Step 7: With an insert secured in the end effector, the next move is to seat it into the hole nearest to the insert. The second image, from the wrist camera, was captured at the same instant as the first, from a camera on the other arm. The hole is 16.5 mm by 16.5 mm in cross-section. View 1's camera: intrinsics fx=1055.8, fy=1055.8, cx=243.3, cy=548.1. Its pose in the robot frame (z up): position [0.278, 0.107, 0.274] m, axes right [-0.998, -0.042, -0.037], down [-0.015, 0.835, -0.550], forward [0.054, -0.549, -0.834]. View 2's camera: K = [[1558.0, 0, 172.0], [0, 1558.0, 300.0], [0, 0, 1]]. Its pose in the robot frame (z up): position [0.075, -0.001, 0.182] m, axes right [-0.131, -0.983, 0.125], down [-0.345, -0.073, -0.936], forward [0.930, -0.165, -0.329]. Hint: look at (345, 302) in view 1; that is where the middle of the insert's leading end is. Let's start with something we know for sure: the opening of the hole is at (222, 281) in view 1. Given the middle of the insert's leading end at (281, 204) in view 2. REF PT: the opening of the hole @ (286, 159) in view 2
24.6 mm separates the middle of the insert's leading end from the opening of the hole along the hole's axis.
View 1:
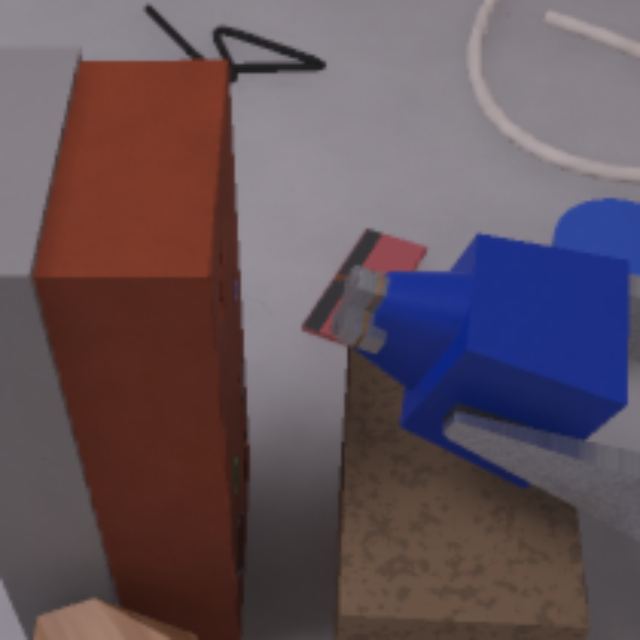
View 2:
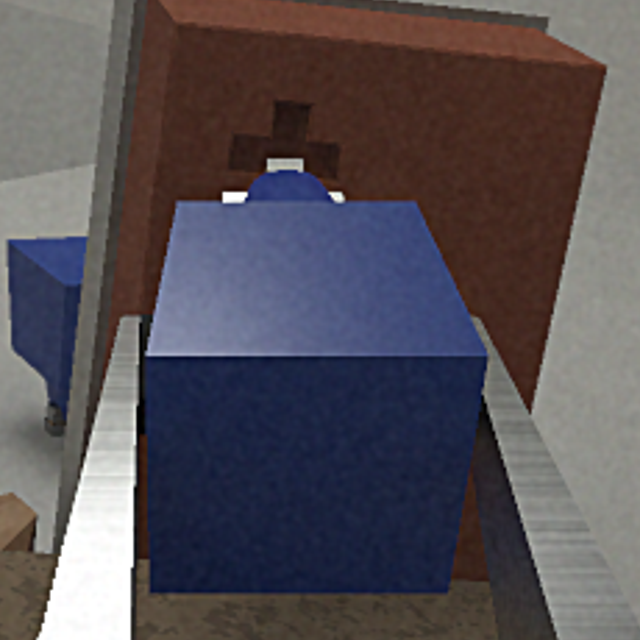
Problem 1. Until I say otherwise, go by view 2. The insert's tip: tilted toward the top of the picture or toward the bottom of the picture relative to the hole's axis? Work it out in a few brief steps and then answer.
Tip at (281, 204)
50 mm back along its center line: (306, 475)
If it were straight, that would be at (376, 343)
The difference has a component of 140.4 px toward the bottom of the picture
At about 8.62 px/mm, that's 140.4 / 8.62 = 16.3 mm
Its back end leans asin(16.3 / 50) = 19° that way, so its tip points toward the top of the picture
=> up
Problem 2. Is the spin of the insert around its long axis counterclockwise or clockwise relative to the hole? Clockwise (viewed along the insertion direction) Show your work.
Across its tip, its midline runs from (225, 204) to (337, 204)
Matched to the hole, that would run from (226, 198) to (336, 211)
So it's rolled about 9° counterclockwise
=> counterclockwise
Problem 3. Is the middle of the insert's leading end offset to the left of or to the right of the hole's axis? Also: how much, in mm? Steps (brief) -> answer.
Tip at (281, 204), hole at (286, 159)
Gap along the axis ≈ 24.6 mm
Pushed straight in, it lands at (249, 157)
Its miss has a component of 37.0 px left
Scale that way ≈ 6.64 px/mm
Offset = 37.0 / 6.64 = 5.6 mm
=> 5.6 mm left
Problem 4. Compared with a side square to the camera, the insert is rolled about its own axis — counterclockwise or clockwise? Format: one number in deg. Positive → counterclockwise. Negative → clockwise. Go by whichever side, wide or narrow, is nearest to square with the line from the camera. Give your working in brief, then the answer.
Across its tip, its midline runs from (225, 204) to (337, 204)
Square to the camera, that would run from (225, 210) to (338, 199)
So it's rolled about 7° clockwise
=> -7
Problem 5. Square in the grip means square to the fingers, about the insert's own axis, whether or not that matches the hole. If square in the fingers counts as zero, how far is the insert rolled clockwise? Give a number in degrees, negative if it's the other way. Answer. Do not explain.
0
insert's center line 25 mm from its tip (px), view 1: (460, 340)
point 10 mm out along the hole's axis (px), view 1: (271, 281)
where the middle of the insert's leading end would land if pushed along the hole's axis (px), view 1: (220, 302)
